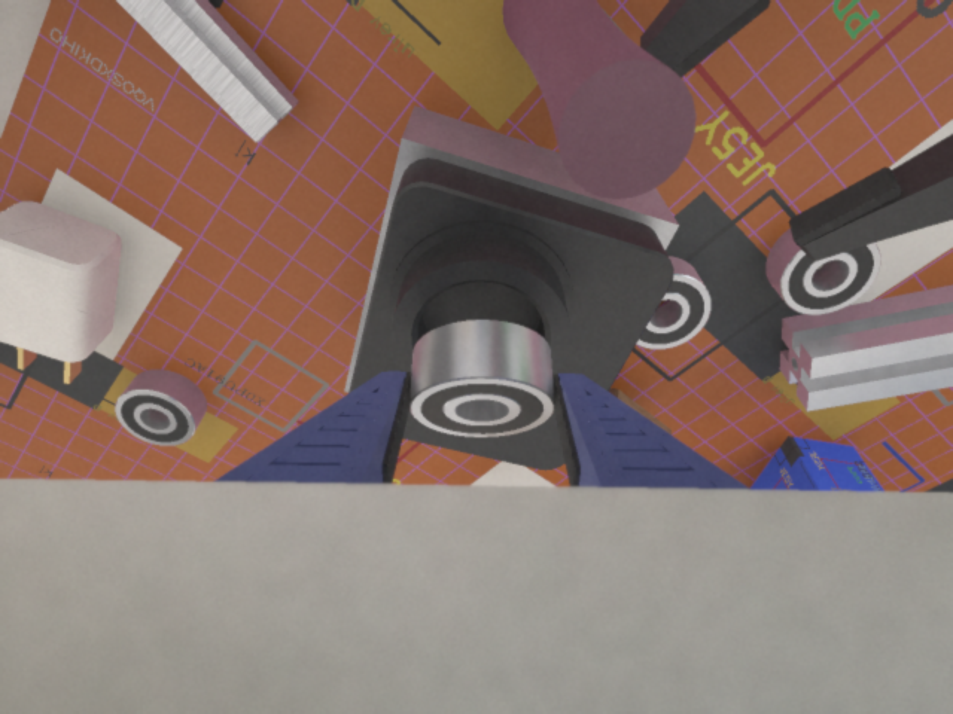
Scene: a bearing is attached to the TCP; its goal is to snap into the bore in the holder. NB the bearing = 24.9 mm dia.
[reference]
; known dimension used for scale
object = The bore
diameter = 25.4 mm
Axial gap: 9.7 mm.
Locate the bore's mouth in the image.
(481, 341)

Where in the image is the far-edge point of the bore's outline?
(480, 390)

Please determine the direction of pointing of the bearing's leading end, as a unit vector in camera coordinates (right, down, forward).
[0.00, -0.87, 0.49]

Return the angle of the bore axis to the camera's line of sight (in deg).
35°

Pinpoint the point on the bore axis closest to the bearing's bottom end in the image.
(480, 371)

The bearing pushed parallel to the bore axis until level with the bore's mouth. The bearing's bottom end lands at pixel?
(482, 327)

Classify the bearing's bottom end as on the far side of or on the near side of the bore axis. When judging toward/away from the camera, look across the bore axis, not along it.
near side

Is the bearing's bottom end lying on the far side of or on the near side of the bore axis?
near side

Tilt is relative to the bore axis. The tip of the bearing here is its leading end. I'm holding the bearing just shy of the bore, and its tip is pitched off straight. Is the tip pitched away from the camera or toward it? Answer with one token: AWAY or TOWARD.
TOWARD

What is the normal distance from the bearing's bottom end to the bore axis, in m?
0.0033 m
